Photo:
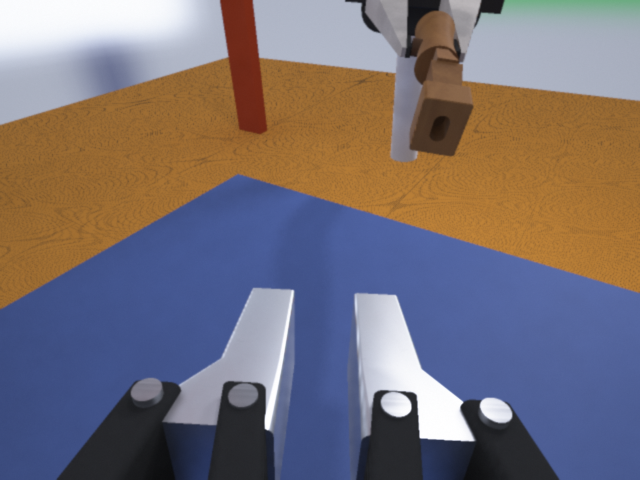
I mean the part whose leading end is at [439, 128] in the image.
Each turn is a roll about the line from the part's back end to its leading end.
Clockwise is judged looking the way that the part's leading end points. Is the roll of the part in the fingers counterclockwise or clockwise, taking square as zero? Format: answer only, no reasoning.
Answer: counterclockwise
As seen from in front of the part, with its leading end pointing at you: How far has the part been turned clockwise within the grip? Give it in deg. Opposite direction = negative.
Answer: 3
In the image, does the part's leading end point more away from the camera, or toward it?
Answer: toward
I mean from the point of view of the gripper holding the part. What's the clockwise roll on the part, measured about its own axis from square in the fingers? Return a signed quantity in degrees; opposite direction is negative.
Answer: -3
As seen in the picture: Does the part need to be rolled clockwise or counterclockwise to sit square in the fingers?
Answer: counterclockwise
